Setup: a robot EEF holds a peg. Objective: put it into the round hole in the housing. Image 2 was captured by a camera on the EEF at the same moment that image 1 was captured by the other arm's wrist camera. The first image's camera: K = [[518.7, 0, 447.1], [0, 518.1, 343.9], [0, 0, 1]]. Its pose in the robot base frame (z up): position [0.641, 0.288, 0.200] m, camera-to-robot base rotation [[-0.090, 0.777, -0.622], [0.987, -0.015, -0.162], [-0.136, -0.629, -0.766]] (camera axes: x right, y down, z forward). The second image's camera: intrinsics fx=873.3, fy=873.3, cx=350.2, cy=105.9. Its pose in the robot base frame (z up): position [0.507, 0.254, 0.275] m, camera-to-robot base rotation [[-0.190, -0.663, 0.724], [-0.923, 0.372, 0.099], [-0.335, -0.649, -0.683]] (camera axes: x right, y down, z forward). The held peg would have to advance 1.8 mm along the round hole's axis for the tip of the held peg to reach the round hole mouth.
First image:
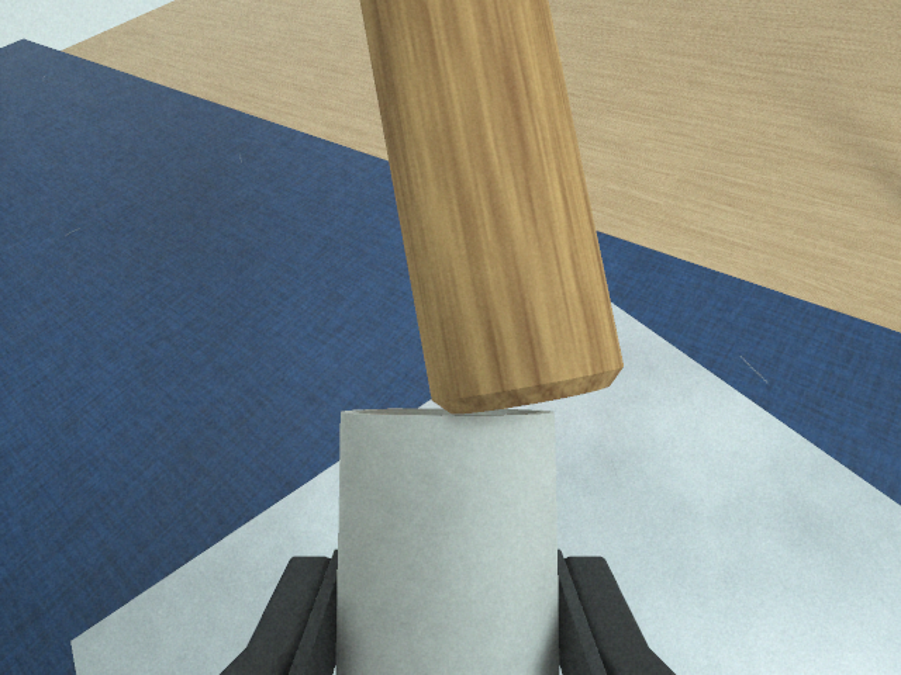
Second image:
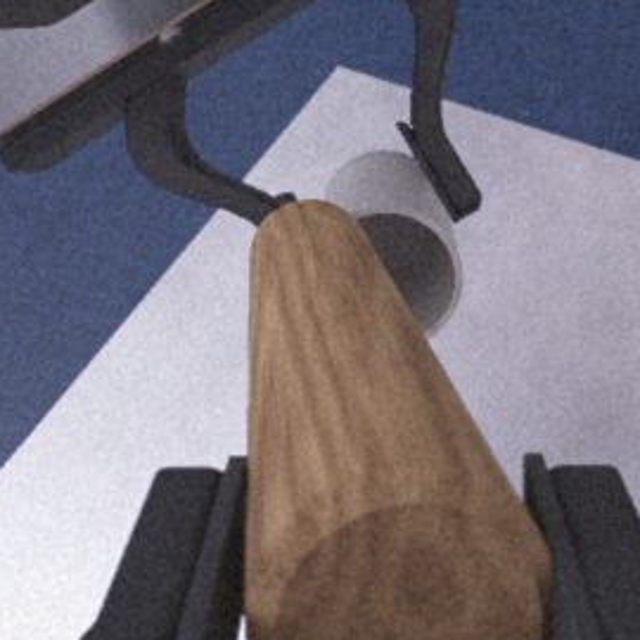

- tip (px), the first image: x=528, y=398
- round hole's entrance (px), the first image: x=447, y=411
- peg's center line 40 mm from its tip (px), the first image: x=465, y=74
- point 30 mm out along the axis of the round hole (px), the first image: x=447, y=202
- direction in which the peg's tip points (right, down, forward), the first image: [0.18, 0.98, -0.07]
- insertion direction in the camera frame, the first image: [0.00, 1.00, -0.09]
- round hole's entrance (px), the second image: x=385, y=279
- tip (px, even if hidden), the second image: x=309, y=256
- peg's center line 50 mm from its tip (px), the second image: x=334, y=351
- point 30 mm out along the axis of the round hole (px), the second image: x=388, y=354
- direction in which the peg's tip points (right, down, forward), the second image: [-0.11, -0.08, 0.99]
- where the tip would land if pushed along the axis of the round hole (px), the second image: x=309, y=252
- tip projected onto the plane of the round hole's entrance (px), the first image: x=528, y=414
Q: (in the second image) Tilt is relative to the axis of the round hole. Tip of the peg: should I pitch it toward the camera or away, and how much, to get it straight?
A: Toward, 7°
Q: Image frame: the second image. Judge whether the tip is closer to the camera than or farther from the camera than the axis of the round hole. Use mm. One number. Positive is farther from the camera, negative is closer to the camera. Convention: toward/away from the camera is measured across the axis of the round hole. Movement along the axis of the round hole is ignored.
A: -4.0
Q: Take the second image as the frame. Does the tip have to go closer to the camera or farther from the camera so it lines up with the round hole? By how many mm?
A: farther, 4.0 mm
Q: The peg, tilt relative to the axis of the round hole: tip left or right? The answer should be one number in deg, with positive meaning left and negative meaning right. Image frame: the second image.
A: 7
